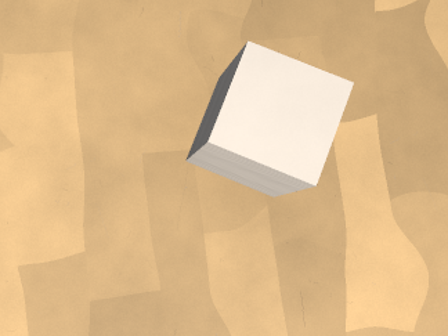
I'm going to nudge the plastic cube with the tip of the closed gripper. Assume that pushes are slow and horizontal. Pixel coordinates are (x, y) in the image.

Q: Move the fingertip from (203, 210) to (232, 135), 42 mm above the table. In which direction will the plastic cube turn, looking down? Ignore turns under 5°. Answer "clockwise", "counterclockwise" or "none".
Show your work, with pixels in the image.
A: In the image, it goes mostly up.
The center of mass is at (261, 125). Projected to the push's height, it's at (274, 116).
The push's line passes left of the center of mass.
Pushing up, left of the center of mass, turns it clockwise.
Answer: clockwise
